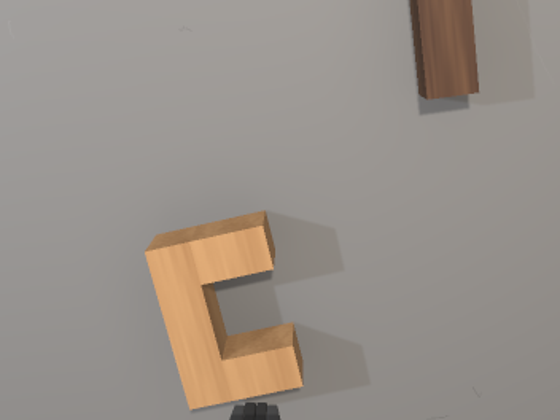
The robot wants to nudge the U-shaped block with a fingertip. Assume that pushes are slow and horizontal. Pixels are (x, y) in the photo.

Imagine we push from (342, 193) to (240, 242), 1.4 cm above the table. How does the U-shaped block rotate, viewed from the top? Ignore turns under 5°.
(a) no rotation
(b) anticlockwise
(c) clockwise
b
